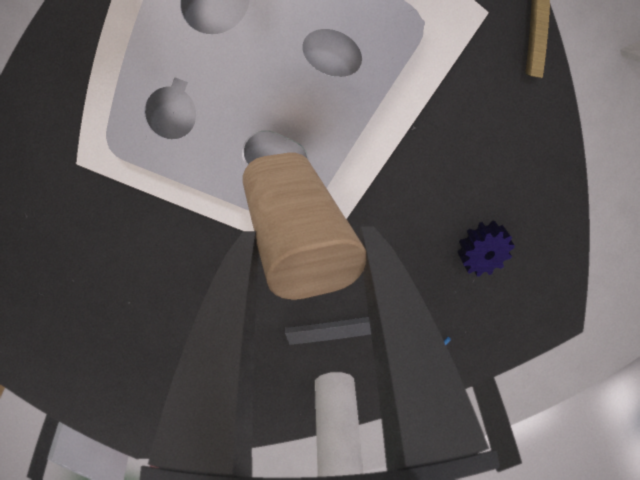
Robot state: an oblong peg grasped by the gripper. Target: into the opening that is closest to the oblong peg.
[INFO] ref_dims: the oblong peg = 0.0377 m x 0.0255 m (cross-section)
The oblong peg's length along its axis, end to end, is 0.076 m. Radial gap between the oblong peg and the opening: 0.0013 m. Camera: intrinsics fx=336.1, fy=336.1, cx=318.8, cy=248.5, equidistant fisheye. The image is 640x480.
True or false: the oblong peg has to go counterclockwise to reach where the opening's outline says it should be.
False.
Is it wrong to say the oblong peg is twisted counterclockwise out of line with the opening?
No
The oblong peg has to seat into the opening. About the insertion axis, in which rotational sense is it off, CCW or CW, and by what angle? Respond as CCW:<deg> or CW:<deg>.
CCW:29
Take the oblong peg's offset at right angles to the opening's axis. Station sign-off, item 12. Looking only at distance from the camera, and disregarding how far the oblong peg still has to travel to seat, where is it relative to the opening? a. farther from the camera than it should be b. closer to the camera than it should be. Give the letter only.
b
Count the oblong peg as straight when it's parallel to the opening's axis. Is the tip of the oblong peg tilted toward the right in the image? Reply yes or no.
no
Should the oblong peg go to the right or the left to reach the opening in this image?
The left
